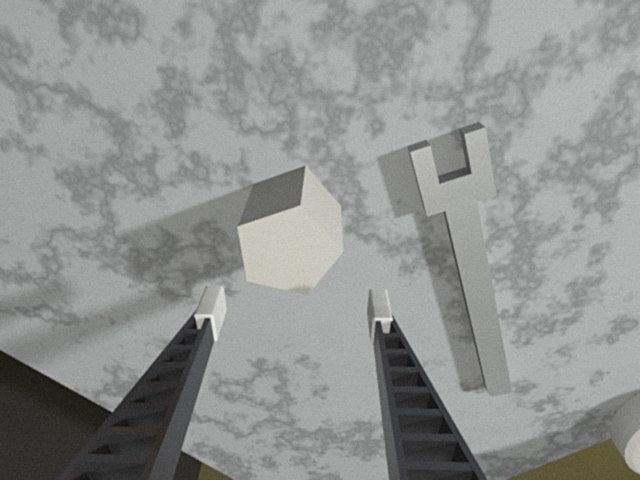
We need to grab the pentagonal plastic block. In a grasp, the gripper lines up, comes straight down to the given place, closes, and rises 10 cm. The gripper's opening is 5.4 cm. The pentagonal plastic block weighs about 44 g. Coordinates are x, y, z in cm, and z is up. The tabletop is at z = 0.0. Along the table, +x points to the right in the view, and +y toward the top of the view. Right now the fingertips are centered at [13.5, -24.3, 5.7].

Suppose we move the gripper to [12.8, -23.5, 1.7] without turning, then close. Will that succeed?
Yes.

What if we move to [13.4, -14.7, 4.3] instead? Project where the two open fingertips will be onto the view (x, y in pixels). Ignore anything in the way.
[190, 5] and [379, 7]

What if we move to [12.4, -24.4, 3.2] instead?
[212, 263] and [336, 265]

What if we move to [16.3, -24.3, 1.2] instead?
[304, 237] and [419, 239]

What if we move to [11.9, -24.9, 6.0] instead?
[183, 313] and [324, 316]
